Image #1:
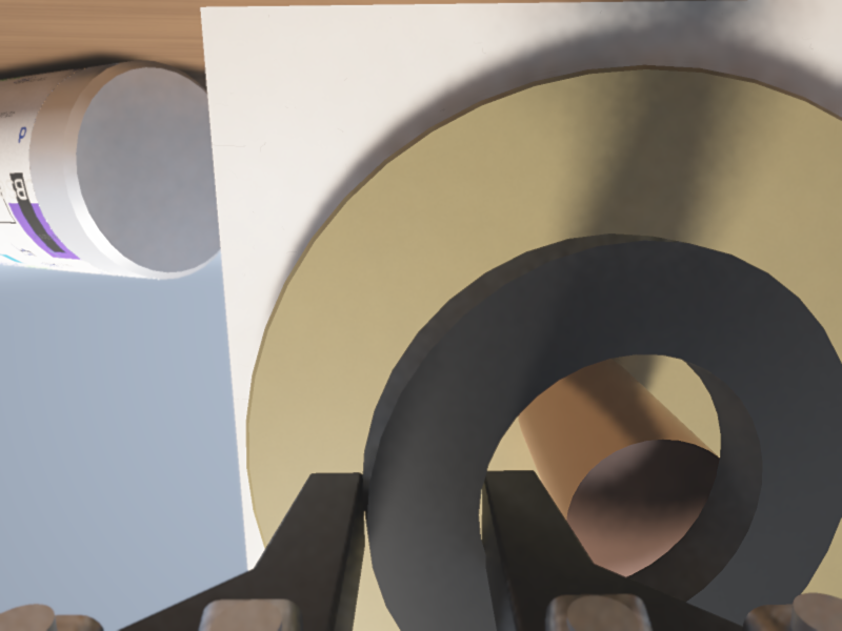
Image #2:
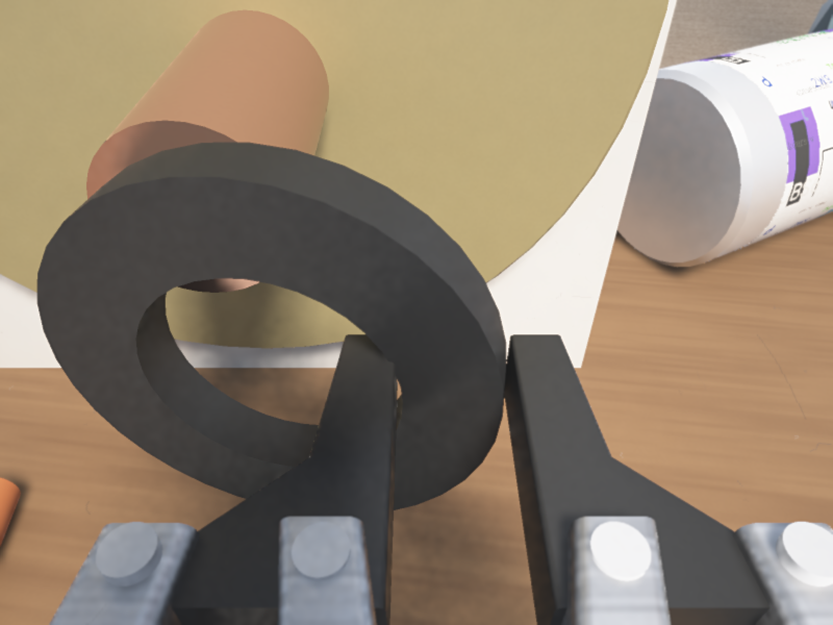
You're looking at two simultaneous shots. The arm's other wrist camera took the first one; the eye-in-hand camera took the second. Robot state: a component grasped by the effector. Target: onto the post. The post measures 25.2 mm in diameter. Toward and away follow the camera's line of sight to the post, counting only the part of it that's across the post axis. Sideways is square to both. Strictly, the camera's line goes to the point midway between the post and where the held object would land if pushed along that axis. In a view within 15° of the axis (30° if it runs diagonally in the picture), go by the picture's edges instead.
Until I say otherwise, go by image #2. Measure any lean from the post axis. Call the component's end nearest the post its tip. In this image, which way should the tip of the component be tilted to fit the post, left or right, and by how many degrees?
Left, 8.6 degrees

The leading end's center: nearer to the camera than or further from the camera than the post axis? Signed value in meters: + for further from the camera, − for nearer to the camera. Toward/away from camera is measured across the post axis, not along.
0.0072
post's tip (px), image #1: (656, 523)
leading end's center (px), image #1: (595, 467)
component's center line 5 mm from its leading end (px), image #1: (615, 488)
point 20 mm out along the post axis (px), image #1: (726, 626)
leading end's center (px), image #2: (288, 344)
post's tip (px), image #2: (192, 215)
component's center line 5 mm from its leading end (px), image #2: (275, 372)
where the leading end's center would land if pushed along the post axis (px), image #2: (299, 296)
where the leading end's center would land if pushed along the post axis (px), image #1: (576, 435)
